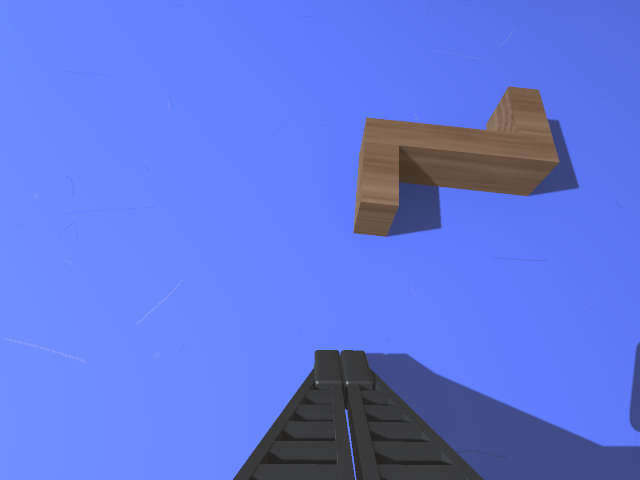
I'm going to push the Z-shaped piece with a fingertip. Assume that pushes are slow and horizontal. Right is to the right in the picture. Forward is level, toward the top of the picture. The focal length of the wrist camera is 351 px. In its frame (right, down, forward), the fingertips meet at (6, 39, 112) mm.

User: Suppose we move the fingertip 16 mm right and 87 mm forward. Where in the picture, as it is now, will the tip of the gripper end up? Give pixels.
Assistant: (369, 156)

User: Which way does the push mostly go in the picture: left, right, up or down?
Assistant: up

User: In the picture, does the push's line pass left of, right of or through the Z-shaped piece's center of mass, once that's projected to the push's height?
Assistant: Left of it

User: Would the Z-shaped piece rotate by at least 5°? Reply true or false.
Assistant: true

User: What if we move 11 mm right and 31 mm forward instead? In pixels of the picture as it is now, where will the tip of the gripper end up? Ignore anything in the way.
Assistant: (366, 274)

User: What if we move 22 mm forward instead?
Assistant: (338, 295)

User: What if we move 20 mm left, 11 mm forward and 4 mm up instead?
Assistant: (277, 323)
